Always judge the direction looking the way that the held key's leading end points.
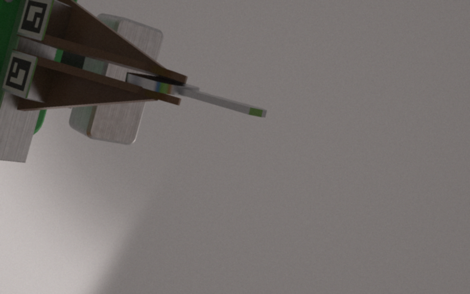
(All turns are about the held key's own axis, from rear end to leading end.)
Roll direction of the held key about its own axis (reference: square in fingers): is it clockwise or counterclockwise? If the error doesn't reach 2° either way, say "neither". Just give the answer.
Clockwise
